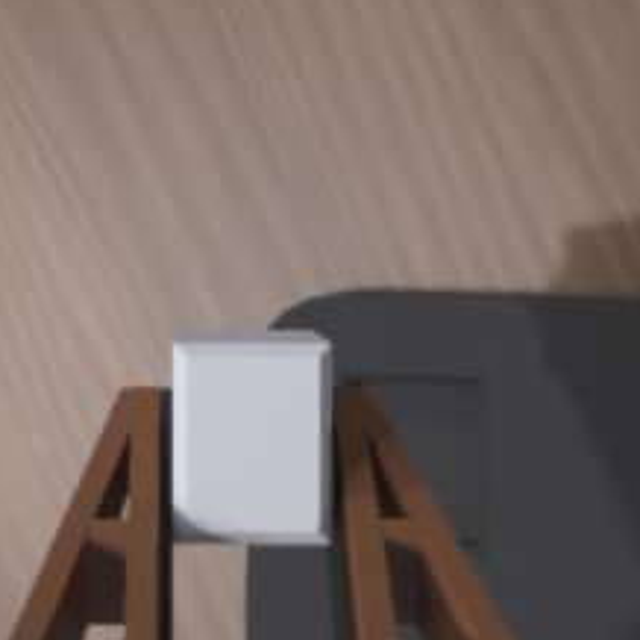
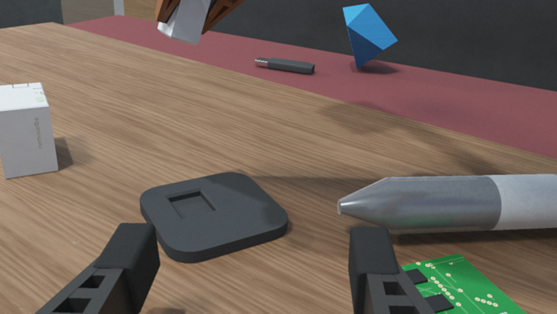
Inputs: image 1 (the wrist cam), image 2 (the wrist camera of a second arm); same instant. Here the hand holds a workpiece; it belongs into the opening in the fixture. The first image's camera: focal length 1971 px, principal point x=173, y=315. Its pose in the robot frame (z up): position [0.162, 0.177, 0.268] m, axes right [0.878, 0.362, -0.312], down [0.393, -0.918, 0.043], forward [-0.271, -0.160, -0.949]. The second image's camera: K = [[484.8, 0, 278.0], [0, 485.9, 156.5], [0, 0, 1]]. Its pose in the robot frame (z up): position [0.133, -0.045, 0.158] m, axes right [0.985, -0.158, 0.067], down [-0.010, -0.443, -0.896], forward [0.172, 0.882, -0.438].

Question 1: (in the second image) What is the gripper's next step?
Tilt the workpiece's rear end 17° to the left and 7° nearer to the camera, pivoting on its leading end. Shift the workpiece 4.7 mm to the right and 10.4 mm nearer to the camera. Then push it straight in.
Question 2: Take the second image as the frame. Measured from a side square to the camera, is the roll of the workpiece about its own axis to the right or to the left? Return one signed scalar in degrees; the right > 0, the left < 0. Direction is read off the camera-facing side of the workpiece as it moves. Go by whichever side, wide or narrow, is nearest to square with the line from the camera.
23
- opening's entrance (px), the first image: x=412, y=464
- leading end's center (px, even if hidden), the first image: x=242, y=418
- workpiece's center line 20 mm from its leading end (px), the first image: x=252, y=444
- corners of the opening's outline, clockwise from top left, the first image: x=348, y=381, x=480, y=386, x=477, y=547, x=346, y=539
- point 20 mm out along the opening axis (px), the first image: x=374, y=485
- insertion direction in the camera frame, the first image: [0.31, -0.04, 0.95]
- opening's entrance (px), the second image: x=192, y=202
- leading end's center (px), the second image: x=177, y=38
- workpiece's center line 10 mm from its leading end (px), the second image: x=184, y=12
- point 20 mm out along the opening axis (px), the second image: x=191, y=160
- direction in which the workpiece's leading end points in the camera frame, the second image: [-0.33, 0.91, 0.26]
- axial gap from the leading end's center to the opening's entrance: 67.3 mm
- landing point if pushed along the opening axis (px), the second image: x=180, y=190
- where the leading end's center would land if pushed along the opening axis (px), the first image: x=407, y=363
